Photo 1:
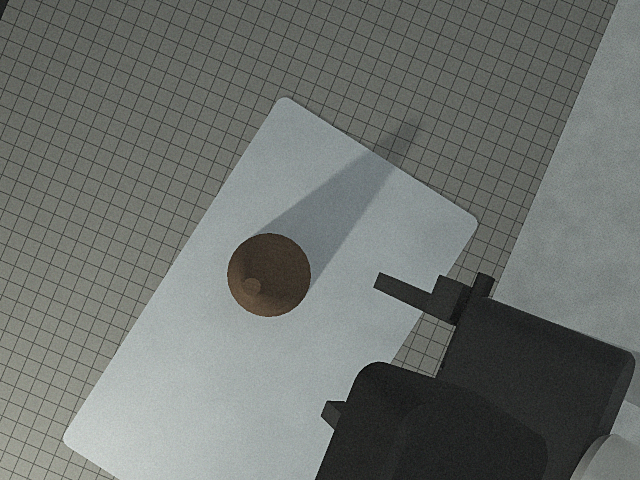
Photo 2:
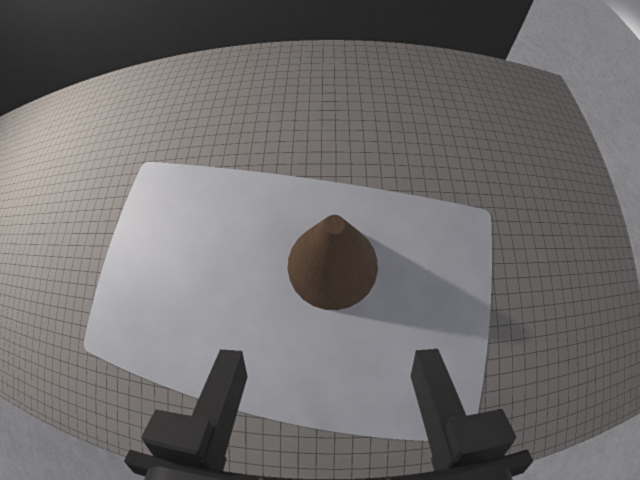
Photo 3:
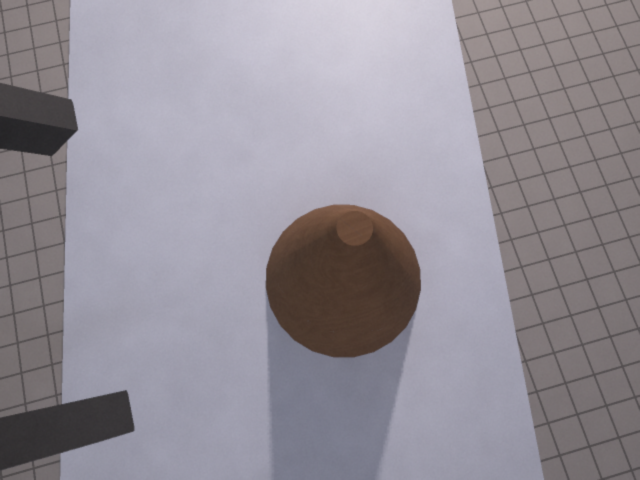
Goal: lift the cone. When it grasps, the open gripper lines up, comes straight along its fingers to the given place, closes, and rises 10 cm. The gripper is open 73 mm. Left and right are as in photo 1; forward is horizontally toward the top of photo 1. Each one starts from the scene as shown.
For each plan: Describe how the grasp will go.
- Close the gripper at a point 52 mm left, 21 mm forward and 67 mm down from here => A finger catches its edge, and pushes it aside.
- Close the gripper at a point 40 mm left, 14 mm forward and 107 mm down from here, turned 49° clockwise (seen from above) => A finger hits the cone on the way in.
